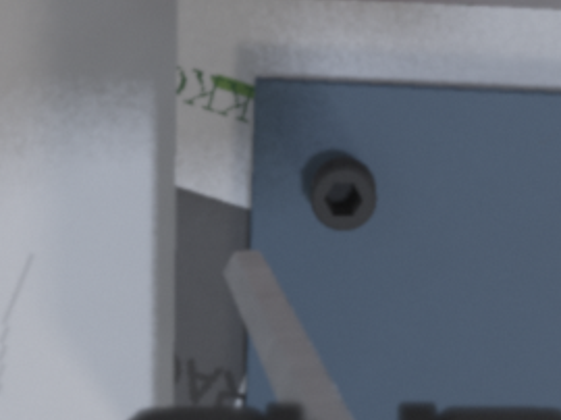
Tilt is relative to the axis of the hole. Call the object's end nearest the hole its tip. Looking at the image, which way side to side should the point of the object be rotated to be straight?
Right
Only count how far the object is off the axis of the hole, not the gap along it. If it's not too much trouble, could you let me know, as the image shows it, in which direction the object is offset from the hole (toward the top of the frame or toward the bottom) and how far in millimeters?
Toward the top of the frame, 5.2 mm
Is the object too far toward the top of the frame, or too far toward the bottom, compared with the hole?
Too far toward the top
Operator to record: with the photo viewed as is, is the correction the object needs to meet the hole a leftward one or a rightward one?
Rightward
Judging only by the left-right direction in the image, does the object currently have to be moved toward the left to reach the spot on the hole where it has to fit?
No
